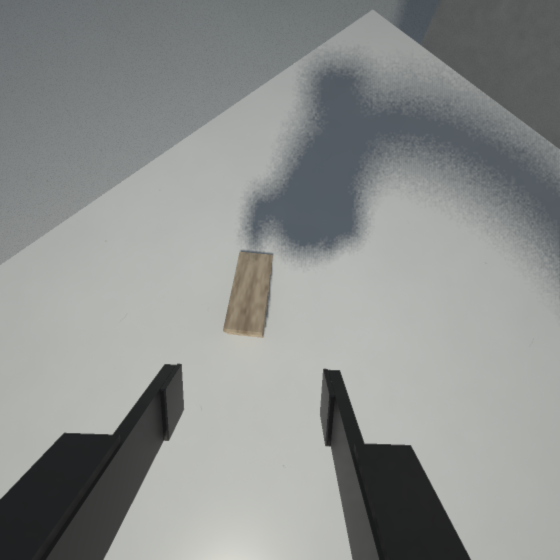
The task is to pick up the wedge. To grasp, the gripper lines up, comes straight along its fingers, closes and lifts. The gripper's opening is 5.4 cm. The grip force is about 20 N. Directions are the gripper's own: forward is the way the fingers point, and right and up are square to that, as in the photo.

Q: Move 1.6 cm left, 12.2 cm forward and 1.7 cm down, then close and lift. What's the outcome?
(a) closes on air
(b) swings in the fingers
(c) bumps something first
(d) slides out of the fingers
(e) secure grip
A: e

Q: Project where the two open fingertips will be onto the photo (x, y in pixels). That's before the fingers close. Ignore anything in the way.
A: (213, 314) and (281, 316)

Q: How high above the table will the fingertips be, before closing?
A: 1.0 cm
